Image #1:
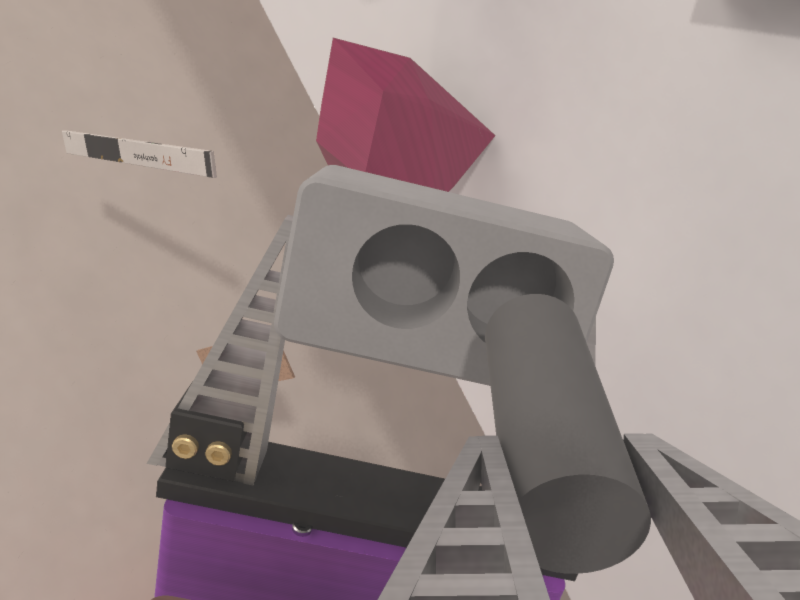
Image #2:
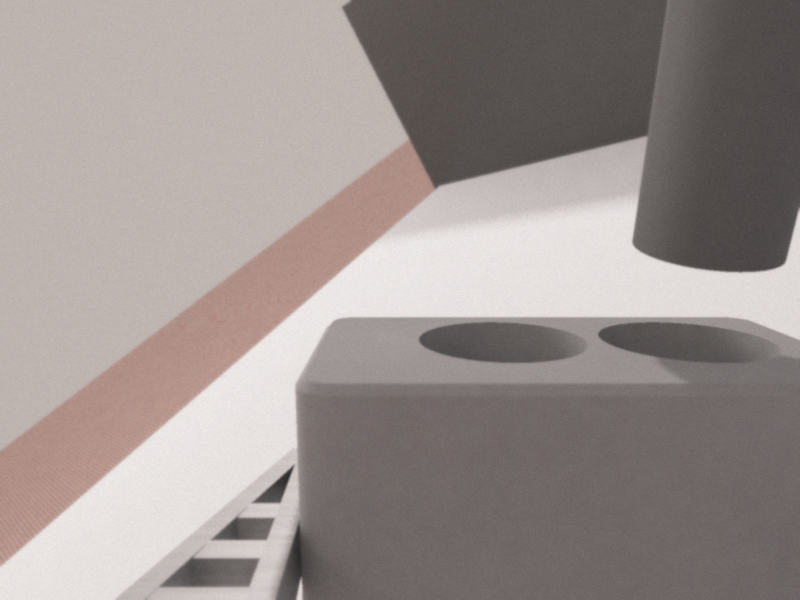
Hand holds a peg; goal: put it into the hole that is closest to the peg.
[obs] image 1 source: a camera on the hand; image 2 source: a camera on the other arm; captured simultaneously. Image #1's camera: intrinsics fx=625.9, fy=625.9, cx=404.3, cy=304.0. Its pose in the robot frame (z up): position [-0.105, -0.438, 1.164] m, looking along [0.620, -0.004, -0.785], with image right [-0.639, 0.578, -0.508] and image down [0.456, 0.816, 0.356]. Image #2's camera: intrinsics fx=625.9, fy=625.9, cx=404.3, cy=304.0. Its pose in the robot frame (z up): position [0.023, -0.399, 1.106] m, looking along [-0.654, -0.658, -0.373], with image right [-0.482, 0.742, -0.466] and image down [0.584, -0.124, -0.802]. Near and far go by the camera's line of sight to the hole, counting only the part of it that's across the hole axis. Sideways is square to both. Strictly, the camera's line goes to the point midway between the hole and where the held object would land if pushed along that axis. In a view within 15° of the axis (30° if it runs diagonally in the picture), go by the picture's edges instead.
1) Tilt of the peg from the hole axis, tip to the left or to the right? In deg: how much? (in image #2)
left, 5°
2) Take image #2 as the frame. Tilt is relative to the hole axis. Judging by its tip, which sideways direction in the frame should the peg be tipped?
Right
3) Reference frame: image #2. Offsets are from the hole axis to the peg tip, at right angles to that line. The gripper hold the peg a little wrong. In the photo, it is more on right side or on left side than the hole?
Right side
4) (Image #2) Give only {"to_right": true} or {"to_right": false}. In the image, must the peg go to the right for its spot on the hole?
{"to_right": false}
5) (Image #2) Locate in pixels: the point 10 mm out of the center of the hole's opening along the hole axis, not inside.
[691, 261]
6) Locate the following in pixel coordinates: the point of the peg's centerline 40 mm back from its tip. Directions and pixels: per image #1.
[573, 506]
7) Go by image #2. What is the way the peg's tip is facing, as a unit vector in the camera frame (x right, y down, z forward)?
[0.00, 0.92, 0.39]
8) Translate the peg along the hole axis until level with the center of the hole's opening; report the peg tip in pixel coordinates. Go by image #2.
[697, 343]
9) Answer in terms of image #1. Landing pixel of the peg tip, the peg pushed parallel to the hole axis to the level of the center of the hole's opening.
[520, 314]
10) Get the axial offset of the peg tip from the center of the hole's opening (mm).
11.7 mm
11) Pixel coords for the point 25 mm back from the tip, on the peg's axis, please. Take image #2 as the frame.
[751, 19]
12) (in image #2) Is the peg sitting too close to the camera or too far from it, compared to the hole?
Too close
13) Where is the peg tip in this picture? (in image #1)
[532, 335]
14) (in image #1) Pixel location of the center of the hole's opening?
[520, 304]
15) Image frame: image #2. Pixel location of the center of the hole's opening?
[684, 339]
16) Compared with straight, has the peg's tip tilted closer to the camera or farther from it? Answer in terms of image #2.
Farther from the camera.
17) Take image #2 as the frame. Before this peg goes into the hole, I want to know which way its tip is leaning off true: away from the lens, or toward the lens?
Away from the lens
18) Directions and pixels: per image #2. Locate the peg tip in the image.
[705, 248]
